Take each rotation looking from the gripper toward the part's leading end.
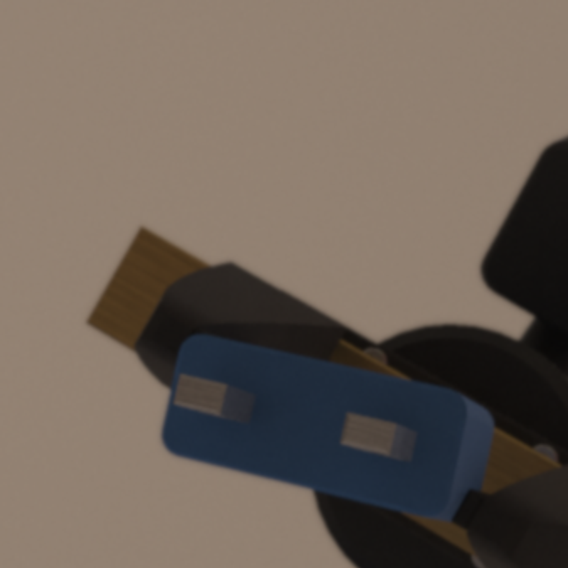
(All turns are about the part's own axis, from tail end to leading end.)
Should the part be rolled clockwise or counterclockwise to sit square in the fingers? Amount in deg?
Counterclockwise, 18 degrees
